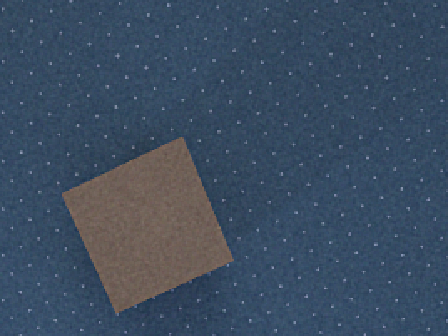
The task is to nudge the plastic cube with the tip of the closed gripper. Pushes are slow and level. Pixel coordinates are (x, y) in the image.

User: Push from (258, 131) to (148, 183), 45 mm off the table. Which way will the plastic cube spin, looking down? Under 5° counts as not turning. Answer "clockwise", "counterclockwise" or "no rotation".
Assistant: counterclockwise
